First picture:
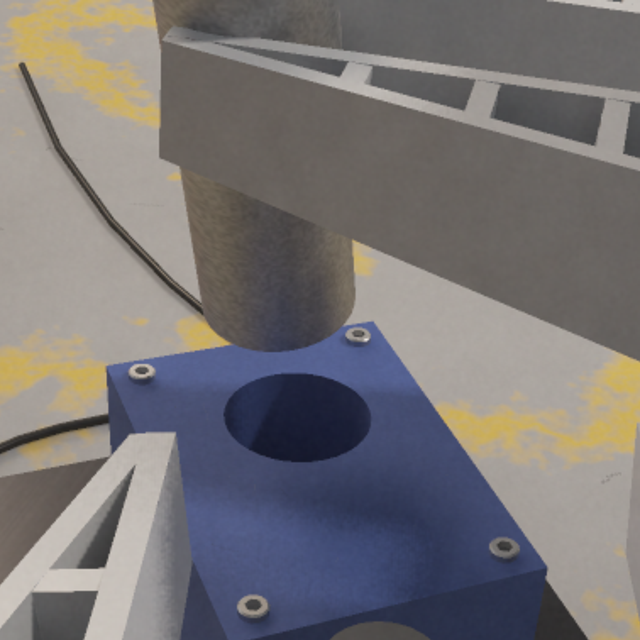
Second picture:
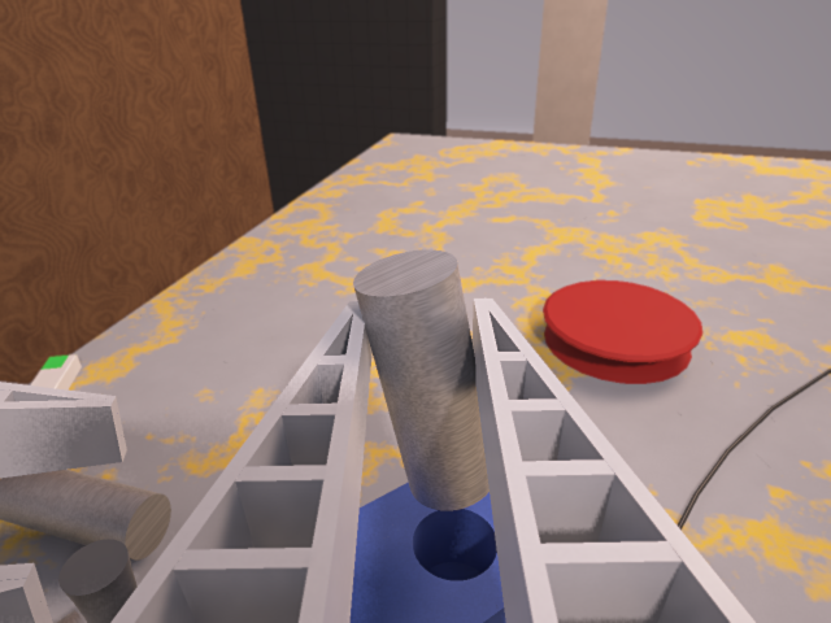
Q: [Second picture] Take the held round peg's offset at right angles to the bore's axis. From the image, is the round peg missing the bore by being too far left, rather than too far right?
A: Yes
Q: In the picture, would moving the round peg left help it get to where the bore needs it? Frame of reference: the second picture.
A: No
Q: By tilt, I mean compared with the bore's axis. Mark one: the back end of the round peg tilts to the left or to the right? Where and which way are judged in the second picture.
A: left
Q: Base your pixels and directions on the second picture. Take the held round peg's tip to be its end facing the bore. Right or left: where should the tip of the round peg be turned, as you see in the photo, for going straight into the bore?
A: left
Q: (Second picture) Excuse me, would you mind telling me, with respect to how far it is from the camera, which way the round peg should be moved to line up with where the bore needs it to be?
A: Nearer the camera
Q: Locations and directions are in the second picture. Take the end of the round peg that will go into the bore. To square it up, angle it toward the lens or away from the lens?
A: Away from the lens
